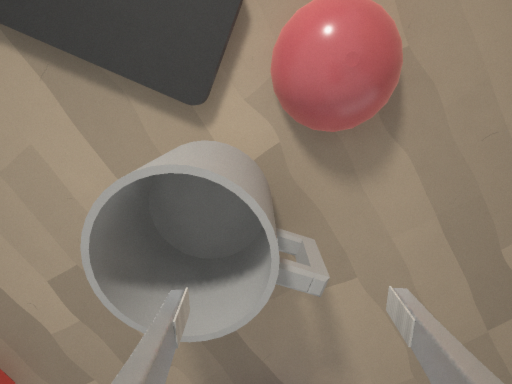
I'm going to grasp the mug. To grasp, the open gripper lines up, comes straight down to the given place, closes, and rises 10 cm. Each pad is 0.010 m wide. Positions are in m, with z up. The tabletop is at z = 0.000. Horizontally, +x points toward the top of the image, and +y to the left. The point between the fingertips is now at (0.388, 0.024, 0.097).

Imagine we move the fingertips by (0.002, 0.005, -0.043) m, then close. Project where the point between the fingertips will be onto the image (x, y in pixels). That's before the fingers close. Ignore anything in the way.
(270, 241)

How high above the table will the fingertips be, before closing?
0.053 m

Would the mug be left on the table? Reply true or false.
false
